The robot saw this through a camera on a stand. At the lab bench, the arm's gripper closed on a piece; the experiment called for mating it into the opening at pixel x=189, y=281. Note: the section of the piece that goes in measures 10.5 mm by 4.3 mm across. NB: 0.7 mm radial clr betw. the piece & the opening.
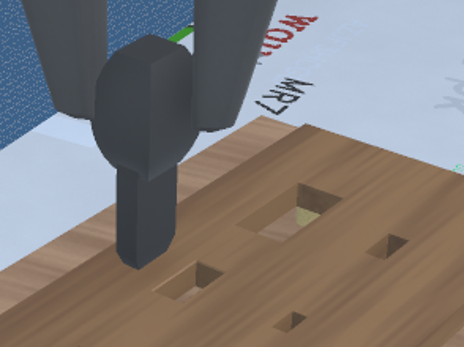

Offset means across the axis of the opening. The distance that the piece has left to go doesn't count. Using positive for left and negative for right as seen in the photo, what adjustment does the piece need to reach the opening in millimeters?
-7.3 mm
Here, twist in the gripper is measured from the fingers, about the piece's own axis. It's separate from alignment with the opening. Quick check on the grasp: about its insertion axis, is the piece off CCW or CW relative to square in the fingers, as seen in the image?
CW
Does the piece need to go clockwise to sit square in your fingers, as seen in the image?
No
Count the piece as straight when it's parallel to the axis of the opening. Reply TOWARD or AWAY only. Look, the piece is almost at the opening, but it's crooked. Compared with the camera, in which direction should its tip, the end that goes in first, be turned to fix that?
TOWARD
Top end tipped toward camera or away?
toward
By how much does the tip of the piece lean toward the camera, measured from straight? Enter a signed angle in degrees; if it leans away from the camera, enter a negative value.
-2°
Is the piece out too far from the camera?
Yes
